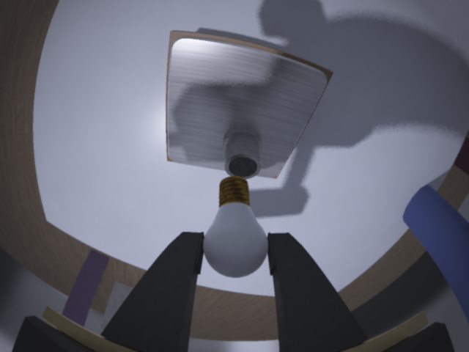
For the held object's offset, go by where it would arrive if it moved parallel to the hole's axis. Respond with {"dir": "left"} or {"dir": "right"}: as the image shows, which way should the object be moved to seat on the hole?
{"dir": "right"}
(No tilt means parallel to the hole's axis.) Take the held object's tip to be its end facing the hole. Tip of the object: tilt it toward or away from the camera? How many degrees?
Away, 3°
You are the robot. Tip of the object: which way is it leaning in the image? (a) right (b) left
b
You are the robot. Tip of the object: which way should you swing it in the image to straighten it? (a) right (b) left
a
